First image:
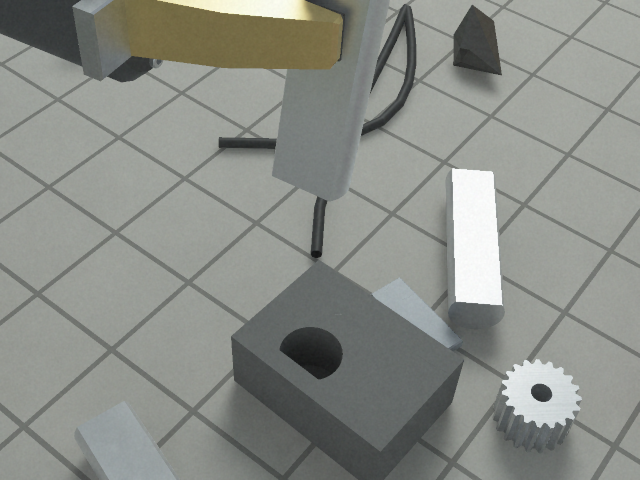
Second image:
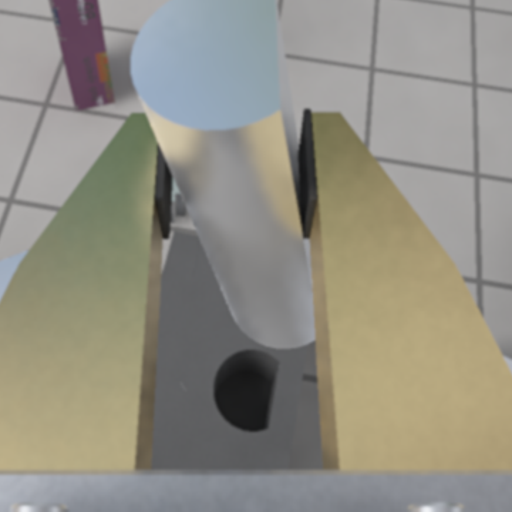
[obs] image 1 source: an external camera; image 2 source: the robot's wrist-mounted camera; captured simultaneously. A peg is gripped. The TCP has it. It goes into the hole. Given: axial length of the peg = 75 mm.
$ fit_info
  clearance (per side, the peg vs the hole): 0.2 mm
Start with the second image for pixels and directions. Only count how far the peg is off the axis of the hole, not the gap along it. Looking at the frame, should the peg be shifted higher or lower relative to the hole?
Higher
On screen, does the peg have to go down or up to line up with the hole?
Up
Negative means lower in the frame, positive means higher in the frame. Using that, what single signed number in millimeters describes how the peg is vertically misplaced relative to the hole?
-2.0 mm
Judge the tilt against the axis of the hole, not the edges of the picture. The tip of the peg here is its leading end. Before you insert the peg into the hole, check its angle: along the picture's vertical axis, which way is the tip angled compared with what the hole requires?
Down
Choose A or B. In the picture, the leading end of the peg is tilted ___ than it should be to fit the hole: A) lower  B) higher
A
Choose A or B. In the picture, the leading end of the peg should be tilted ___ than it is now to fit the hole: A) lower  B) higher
B
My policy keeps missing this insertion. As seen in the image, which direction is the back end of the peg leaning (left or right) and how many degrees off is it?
Left, 10.7 degrees
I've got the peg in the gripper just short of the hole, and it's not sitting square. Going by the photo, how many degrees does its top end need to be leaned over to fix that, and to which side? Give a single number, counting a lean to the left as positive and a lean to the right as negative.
-10.7°
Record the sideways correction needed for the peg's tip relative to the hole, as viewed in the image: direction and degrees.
Left, 10.7°
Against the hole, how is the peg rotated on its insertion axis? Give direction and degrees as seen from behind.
Anticlockwise 12.3°
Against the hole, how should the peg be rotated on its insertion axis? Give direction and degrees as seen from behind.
Clockwise 12.3°
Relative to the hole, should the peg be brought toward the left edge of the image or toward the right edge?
It should be brought toward the left edge.
